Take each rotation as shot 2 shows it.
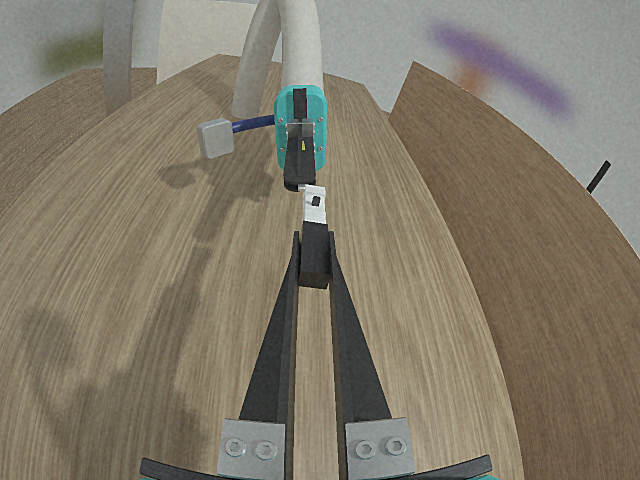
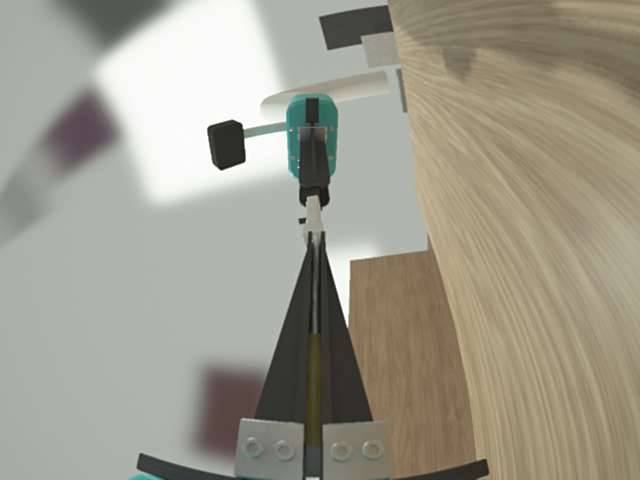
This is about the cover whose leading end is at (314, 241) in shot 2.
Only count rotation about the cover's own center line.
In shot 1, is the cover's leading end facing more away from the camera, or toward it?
away

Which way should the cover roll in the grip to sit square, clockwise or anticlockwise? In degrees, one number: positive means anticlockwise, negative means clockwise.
-11

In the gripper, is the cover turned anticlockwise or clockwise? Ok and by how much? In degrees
anticlockwise, 11°

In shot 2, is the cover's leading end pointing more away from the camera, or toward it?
toward
